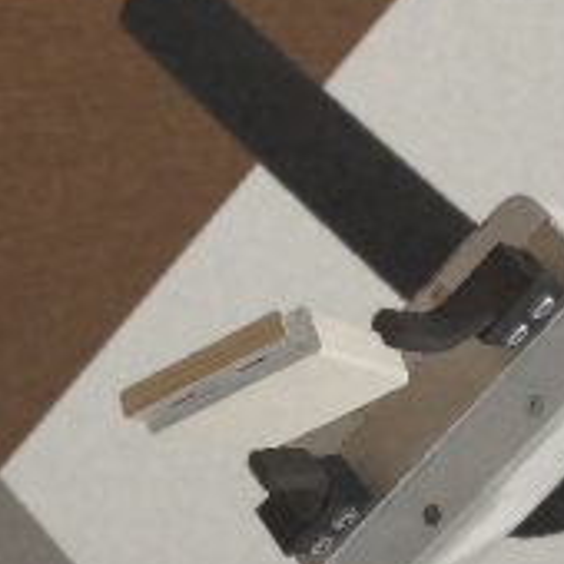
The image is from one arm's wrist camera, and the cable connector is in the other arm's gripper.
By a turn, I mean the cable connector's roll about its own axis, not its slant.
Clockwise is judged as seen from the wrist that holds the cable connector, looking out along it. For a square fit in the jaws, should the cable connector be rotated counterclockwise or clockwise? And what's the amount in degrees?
clockwise, 18 degrees

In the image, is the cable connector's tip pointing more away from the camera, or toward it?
toward

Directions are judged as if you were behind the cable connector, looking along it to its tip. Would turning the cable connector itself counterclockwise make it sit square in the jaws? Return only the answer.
no

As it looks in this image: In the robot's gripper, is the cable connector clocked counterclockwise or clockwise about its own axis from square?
clockwise
